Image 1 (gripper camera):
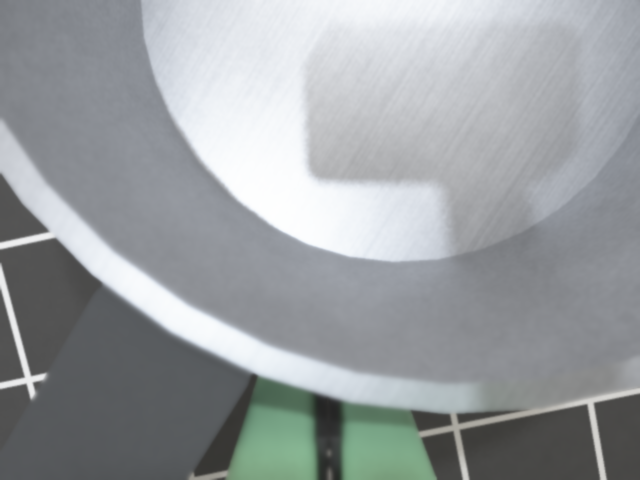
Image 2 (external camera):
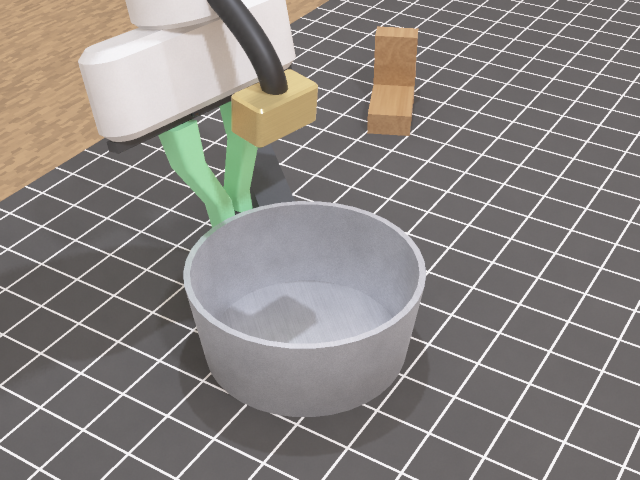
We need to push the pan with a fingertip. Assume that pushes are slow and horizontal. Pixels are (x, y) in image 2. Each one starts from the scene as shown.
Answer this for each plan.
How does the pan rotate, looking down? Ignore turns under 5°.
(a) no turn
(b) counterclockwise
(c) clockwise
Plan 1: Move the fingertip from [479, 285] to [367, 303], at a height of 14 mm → a
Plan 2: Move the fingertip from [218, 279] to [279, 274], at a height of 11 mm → c
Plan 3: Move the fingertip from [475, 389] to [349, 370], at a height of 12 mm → c
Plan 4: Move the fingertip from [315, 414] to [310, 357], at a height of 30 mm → a
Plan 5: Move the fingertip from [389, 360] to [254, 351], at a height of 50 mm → c
